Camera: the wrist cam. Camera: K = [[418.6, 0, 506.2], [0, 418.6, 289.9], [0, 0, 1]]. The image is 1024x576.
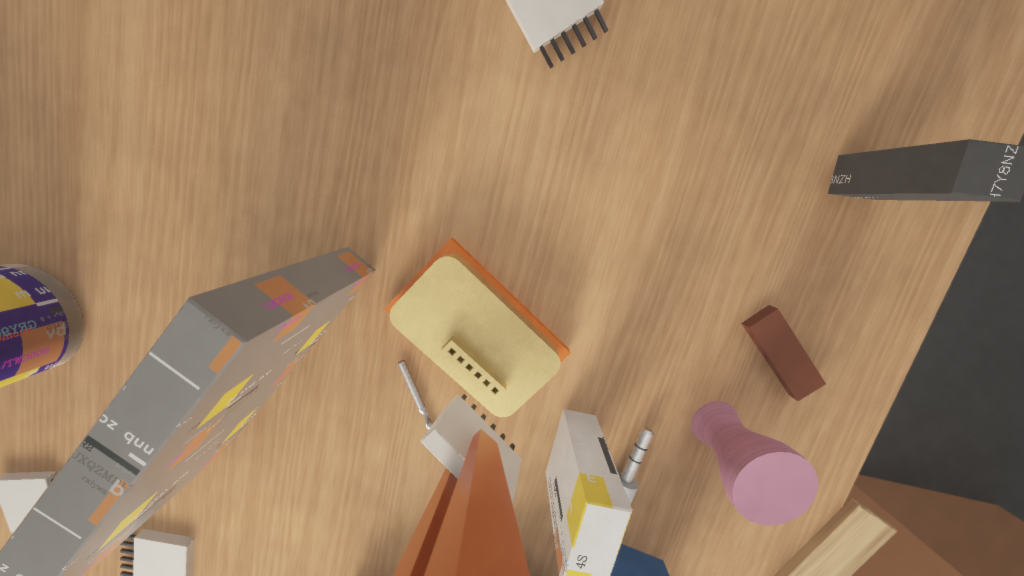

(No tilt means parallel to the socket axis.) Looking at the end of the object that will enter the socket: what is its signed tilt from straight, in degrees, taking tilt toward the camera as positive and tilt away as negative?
-6°
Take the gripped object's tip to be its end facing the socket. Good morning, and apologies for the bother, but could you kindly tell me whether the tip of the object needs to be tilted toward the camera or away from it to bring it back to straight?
Toward
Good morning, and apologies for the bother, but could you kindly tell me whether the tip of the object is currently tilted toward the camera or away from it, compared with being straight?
Away
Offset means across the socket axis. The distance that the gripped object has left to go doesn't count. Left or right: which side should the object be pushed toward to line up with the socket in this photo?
left
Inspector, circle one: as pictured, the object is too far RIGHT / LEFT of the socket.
Right
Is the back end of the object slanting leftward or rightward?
It slants leftward.
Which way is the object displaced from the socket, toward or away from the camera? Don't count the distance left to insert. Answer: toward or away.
away
